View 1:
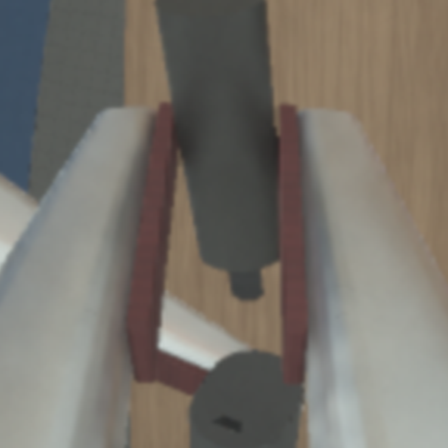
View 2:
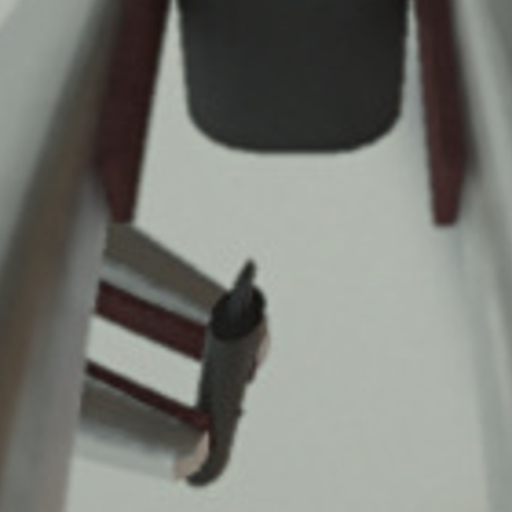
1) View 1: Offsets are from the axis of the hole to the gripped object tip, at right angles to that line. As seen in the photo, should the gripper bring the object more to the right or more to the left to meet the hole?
It should bring it more to the left.

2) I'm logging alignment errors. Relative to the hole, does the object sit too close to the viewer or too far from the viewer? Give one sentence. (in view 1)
It sits too close to the viewer.

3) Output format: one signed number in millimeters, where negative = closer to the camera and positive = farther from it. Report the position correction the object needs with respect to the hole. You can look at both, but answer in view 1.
0.9

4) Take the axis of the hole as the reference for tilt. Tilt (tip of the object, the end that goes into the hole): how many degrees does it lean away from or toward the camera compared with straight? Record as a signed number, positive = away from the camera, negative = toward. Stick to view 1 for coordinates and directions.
9°

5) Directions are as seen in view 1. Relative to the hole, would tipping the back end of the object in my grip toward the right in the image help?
Yes

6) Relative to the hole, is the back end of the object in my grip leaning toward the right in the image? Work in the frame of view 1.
No

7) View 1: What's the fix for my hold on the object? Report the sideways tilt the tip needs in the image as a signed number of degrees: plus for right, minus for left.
-7°

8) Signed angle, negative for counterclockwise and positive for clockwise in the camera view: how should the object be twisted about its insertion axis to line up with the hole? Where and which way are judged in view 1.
24°

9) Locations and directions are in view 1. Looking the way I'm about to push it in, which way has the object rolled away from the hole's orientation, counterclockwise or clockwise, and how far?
Counterclockwise, 24°.
